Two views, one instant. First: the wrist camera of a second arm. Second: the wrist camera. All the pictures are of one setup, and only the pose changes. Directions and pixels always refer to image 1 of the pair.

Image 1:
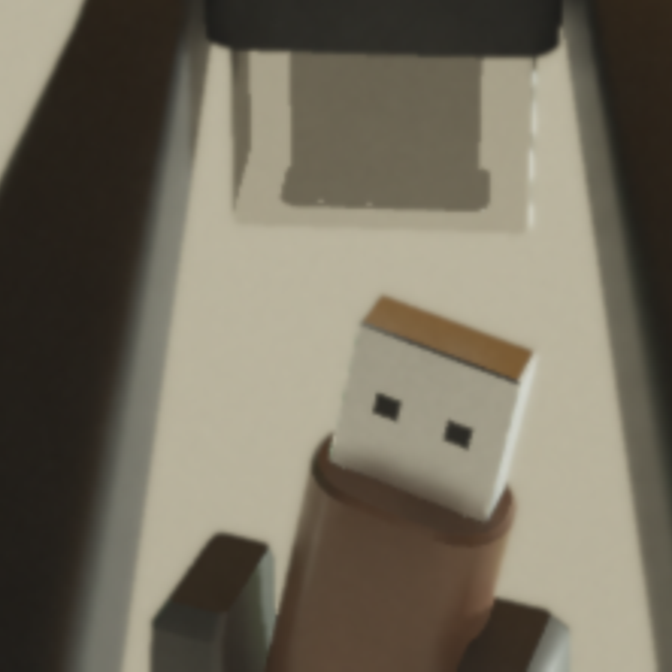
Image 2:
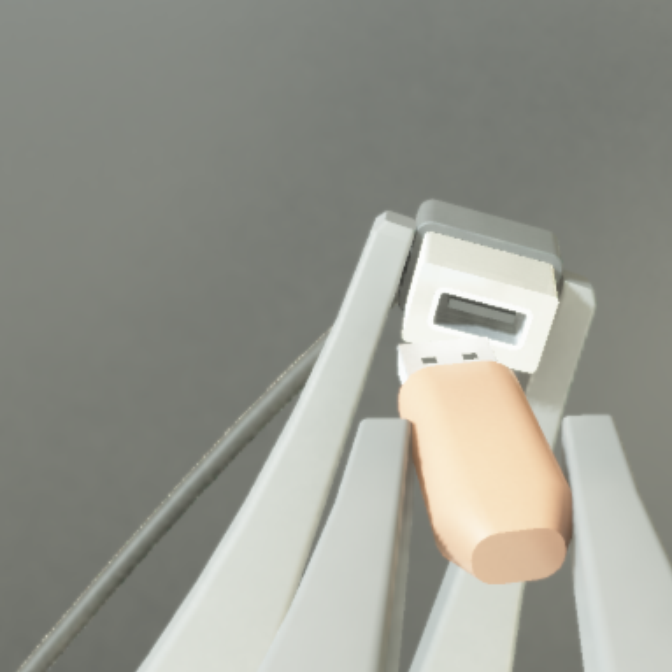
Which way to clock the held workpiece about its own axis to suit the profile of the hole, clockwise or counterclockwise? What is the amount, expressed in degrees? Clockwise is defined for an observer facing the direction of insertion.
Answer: 17° clockwise

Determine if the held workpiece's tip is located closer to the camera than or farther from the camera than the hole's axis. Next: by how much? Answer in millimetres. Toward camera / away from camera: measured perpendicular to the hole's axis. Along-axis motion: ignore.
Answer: 2.2 mm closer

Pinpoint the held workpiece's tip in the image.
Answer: x=449, y=335

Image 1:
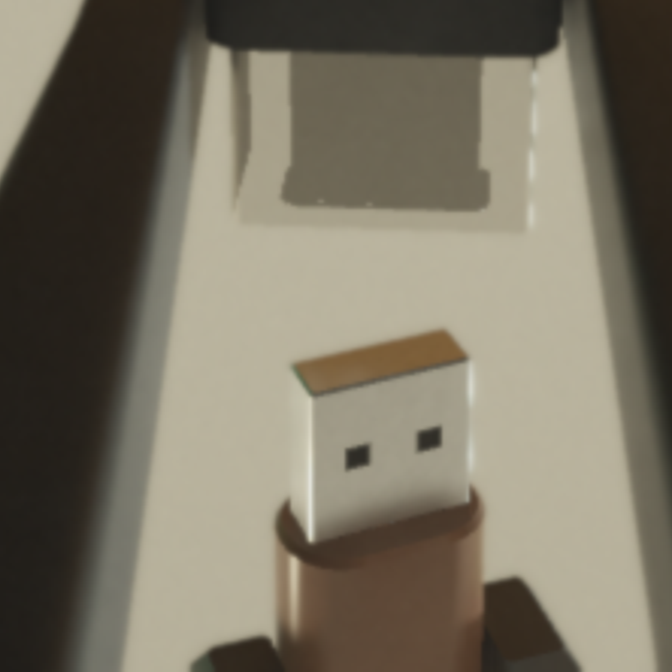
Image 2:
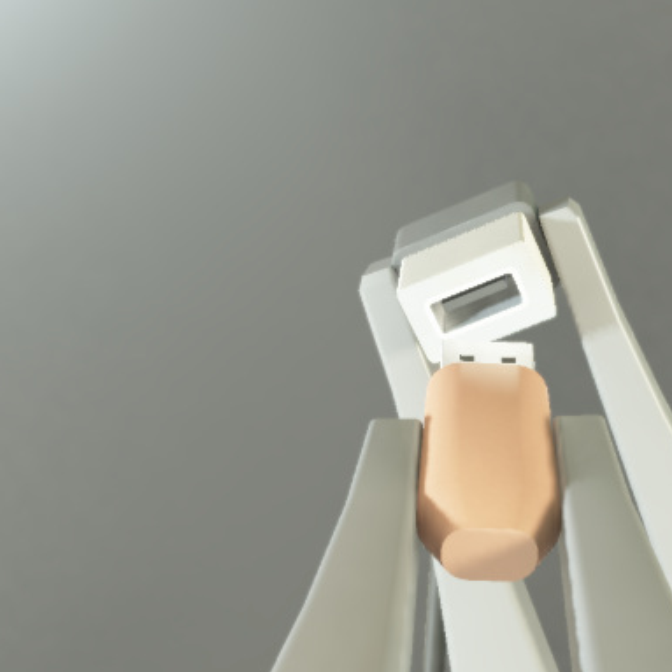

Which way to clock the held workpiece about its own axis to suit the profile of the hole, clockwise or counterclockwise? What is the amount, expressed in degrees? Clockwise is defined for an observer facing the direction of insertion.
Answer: 26° counterclockwise

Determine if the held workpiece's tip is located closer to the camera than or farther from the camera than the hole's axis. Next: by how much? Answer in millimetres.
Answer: 3.0 mm closer

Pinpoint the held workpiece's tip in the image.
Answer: x=381, y=359

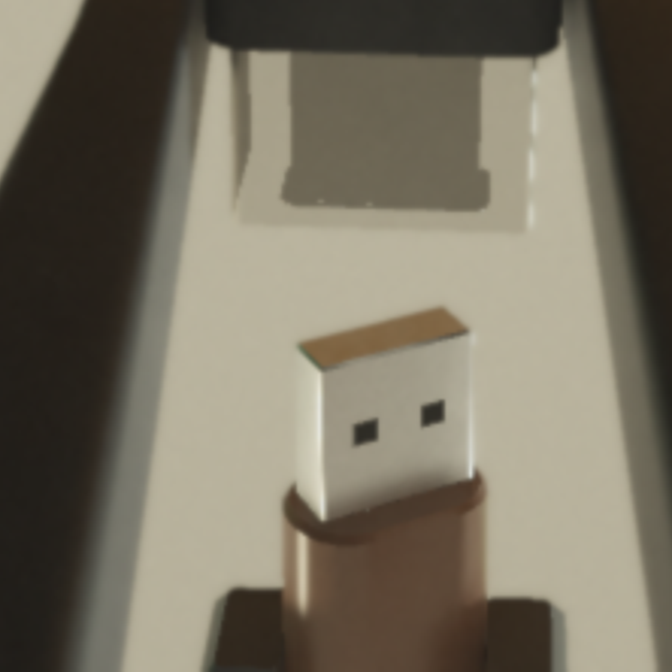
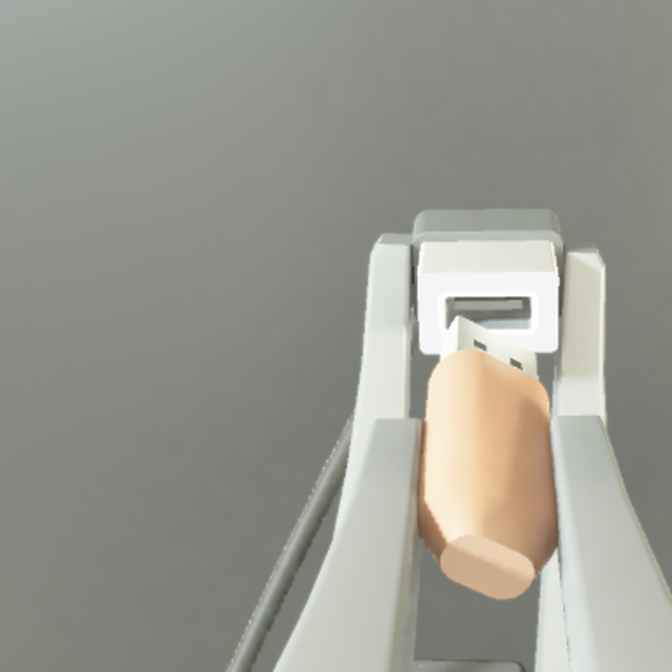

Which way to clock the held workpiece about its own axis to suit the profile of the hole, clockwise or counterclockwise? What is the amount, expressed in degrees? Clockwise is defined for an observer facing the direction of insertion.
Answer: 30° counterclockwise

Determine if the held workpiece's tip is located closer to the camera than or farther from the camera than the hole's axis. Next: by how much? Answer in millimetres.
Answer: 0.1 mm farther

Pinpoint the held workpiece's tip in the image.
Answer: x=384, y=335

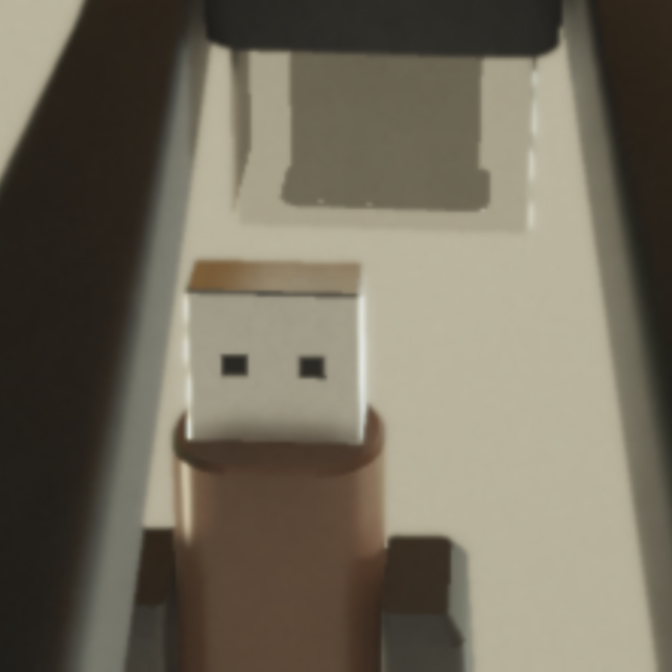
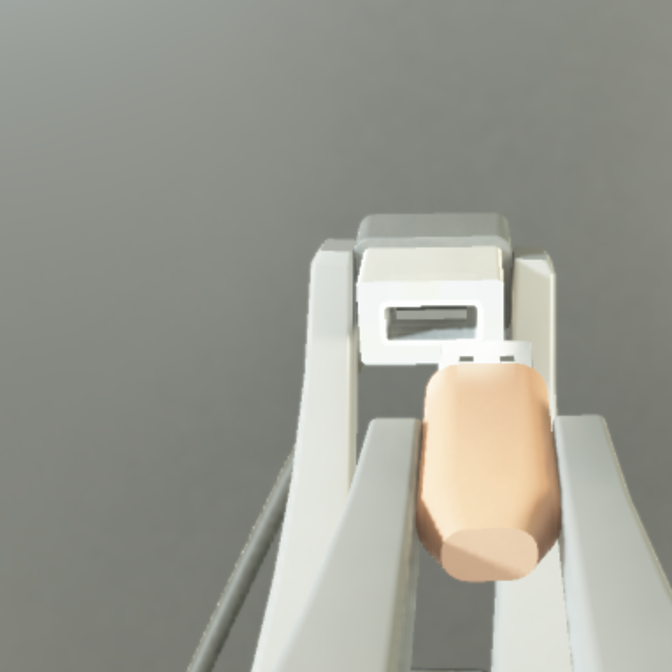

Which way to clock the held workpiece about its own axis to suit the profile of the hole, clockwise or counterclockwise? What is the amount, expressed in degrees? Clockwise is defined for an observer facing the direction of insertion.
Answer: 0°

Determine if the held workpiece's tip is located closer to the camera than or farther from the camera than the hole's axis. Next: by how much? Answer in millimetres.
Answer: 1.8 mm closer

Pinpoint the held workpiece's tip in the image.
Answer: x=275, y=275
